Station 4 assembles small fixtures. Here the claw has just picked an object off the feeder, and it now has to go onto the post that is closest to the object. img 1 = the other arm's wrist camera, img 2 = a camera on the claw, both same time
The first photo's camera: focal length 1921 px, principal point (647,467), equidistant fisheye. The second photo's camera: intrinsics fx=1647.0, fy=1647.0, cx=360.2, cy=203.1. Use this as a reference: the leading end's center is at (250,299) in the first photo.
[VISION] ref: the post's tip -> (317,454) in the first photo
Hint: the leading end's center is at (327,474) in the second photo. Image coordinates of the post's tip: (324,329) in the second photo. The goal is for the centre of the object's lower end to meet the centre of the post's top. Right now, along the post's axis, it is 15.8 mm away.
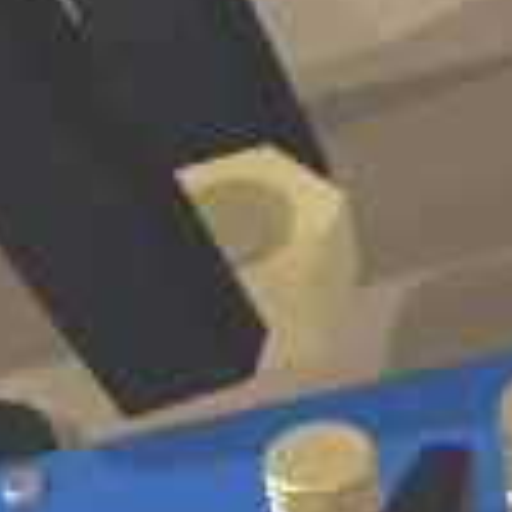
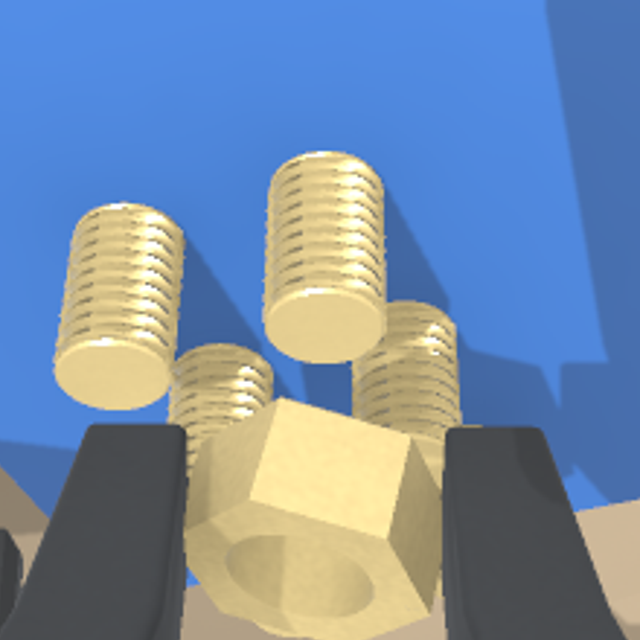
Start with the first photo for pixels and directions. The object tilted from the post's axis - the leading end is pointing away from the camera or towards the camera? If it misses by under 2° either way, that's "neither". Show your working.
If it were straight, the object would be seen about 57° from end-on
It's seen about 45° from end-on
Its tail end leans 57 - 45 = 12° towards the camera, so its leading end points away from the camera
=> Away
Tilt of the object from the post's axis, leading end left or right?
Right
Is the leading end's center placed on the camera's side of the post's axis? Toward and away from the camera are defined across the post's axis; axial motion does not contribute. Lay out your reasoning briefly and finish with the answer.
The first photo: leading end at (250,299), post at (317,454)
The second photo: leading end at (327,474), post at (324,329)
Let g be the gap along the axis, d the offset away from the first photo's camera, and s the offset to the right in the first photo
s ≈ -3.2 mm
In the first photo it looks 13.3 mm out along the axis: 0.79 g + 0.61 d + 0.01 s = 13.3
In the second photo it looks 0.3 mm across the axis (right is positive): 0.95 d + 0.3 s = 0.3
Solving: g = 15.9 mm, d = 1.3 mm
=> No
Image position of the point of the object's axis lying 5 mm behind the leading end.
(238,255)
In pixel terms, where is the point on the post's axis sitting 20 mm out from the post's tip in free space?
(283,257)
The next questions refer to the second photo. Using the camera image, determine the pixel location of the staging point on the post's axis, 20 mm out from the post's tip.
(322,550)
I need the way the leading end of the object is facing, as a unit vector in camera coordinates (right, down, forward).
[0.21, -0.72, 0.66]
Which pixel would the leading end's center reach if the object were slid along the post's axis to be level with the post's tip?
(328,301)
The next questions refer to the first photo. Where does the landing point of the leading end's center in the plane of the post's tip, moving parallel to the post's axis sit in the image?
(279,452)
